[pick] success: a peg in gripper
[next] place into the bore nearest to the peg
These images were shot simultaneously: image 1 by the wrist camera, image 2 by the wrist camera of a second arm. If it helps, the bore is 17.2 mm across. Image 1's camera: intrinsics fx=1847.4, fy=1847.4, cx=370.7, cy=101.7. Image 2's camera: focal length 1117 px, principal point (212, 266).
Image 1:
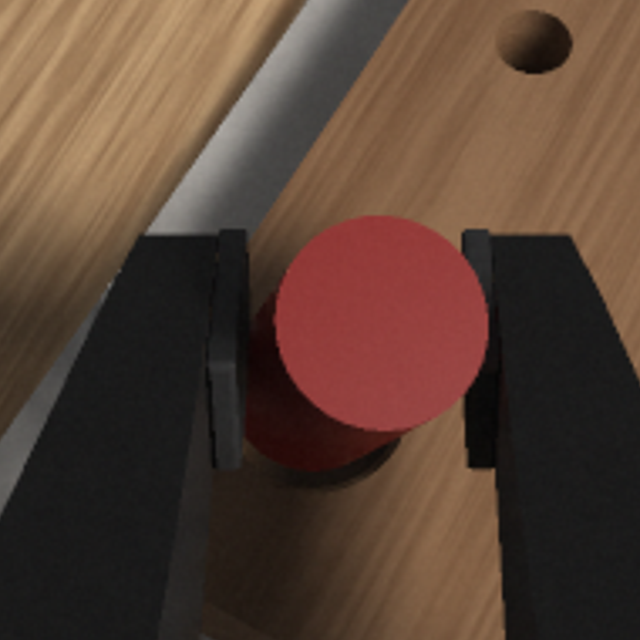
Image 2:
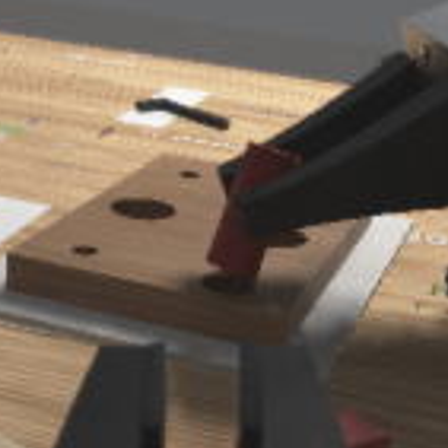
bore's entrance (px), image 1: (313, 401)
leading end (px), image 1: (312, 383)
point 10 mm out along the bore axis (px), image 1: (310, 359)
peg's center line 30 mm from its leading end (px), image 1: (363, 338)
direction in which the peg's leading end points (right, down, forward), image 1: [-0.17, 0.27, 0.95]
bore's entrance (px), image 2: (229, 282)
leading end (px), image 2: (230, 269)
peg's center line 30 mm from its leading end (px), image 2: (264, 177)
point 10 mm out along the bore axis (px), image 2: (232, 252)
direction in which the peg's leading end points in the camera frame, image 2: [-0.34, 0.93, 0.14]
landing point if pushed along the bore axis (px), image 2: (229, 282)
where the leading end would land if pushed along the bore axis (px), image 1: (313, 401)
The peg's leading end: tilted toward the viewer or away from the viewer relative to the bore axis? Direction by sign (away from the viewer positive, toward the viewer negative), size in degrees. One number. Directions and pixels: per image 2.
-14
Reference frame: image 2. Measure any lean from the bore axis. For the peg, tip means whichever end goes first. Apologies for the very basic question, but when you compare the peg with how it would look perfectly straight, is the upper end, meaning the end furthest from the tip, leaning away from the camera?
Yes
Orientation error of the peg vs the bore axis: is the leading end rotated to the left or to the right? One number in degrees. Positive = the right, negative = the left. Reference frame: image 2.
-14
